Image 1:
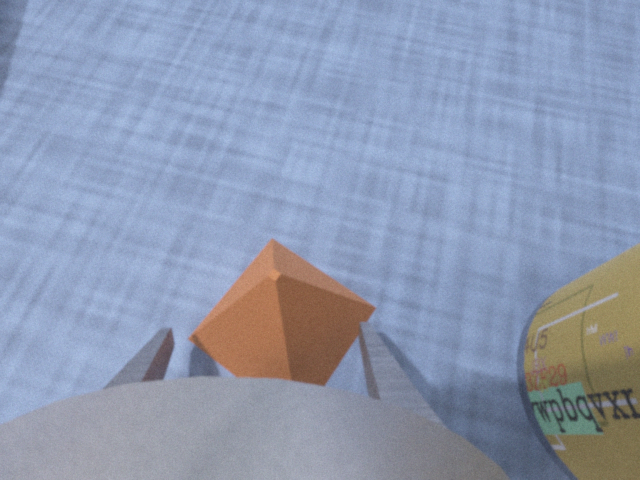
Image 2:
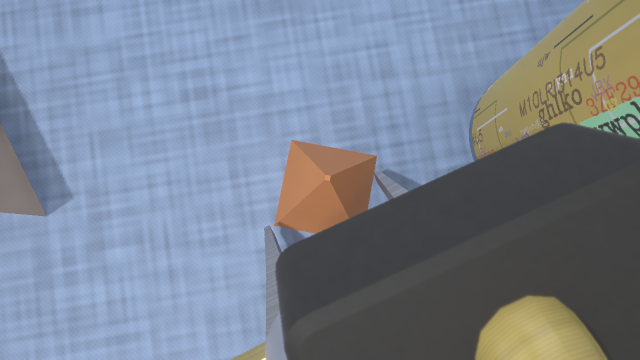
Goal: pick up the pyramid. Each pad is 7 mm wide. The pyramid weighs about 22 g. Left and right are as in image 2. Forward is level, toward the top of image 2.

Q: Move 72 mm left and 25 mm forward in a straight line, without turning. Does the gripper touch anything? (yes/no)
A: yes
